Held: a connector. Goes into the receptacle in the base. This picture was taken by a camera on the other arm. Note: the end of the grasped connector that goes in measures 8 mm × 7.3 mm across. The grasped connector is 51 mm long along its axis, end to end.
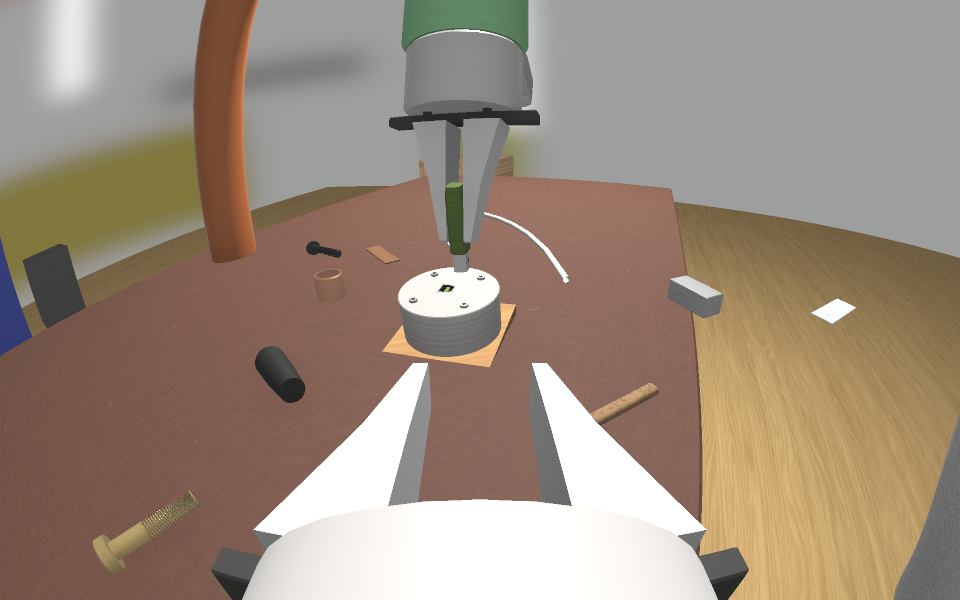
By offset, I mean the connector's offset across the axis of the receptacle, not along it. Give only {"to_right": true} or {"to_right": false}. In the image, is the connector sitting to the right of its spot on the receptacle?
{"to_right": true}
